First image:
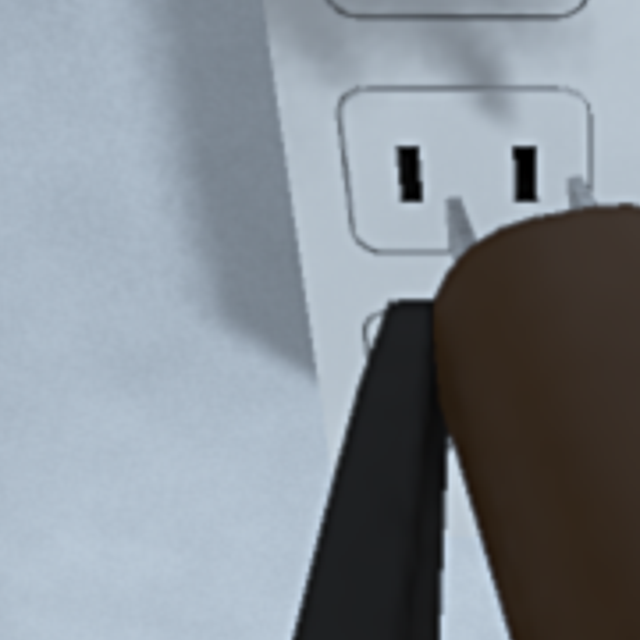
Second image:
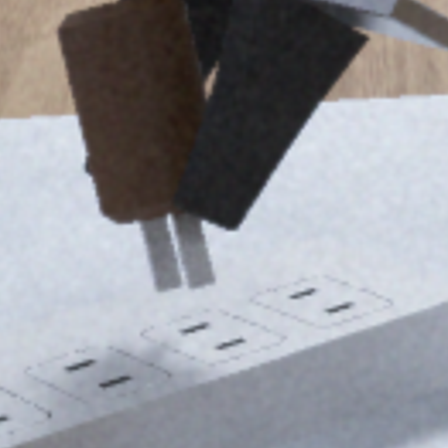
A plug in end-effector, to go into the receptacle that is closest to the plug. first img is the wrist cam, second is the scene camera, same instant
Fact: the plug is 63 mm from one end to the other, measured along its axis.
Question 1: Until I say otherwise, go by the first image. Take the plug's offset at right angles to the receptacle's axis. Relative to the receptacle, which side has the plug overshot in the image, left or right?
Right

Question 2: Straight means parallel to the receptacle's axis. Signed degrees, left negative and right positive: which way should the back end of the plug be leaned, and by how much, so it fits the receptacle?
-18°

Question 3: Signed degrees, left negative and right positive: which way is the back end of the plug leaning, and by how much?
+18°

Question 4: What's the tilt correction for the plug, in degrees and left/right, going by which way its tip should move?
18° right

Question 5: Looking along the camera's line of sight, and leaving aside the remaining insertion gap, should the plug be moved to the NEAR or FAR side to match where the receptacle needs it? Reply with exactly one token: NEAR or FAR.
FAR

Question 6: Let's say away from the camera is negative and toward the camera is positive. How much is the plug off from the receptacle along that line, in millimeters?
+2.9 mm

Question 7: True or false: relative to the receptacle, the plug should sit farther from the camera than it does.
True
